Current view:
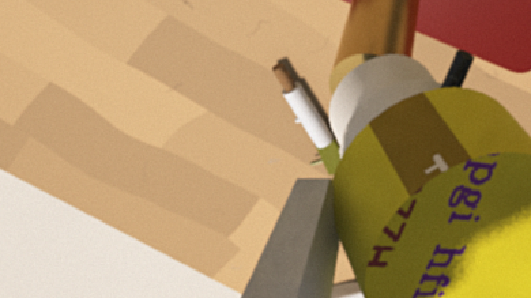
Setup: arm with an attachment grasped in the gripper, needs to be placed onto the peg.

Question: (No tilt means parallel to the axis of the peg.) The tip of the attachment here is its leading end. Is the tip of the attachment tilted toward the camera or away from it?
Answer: away
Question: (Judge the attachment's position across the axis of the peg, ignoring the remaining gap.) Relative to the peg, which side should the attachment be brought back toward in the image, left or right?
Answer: Left
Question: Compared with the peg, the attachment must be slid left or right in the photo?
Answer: Left
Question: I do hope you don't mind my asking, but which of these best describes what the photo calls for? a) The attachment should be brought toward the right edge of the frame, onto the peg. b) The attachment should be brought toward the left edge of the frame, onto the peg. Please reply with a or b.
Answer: b
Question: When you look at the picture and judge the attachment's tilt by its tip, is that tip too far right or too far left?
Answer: The tip is too far left.
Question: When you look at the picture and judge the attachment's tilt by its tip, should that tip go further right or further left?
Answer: The tip should go further right.
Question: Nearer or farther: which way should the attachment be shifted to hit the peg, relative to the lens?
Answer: Farther
